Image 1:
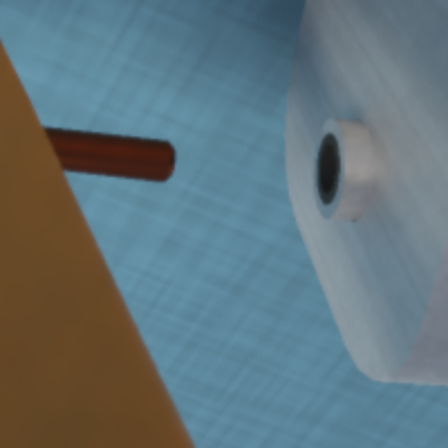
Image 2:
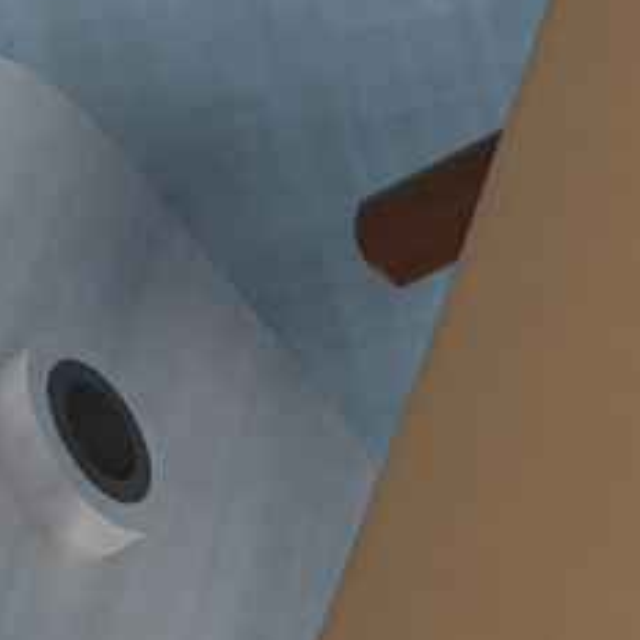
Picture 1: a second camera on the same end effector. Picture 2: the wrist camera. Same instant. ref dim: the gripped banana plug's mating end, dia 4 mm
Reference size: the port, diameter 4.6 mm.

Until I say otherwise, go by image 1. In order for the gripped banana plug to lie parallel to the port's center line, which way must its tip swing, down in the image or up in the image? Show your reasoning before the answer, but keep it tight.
Tip at [172, 162]
10 mm back along its center line: [64, 150]
If it were straight, that would be at [63, 156]
The difference has a component of 6.3 px up in the image
At about 10.72 px/mm, that's 6.3 / 10.72 = 0.6 mm
Its back end leans asin(0.6 / 10) = 3° that way, so its tip points down in the image
So: Up

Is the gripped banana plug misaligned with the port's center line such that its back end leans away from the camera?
No

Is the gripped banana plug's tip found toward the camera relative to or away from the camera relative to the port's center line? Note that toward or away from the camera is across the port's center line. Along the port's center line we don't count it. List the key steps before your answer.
Image 1: tip at [172, 162], port at [328, 168]
Image 2: tip at [371, 249], port at [99, 431]
Let g be the gap along the axis, d the offset away from image 1's camera, and s the offset downward in image 1
s ≈ 0.2 mm
In image 1 it looks 13.5 mm out along the axis: 0.96 g + 0.29 d = 13.5
In image 2 it looks -0.7 mm across the axis (down is positive): -0.79 d - 0.61 s = -0.7
Solving: g = 13.8 mm, d = 0.7 mm
So: Away

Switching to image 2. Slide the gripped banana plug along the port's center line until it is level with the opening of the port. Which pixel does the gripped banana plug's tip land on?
[93, 415]

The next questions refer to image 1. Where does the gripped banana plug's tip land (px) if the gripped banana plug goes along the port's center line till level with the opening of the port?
[325, 171]

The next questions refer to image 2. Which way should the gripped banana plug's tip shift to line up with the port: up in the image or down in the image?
Down

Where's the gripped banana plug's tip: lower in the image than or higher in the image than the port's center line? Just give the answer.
Higher
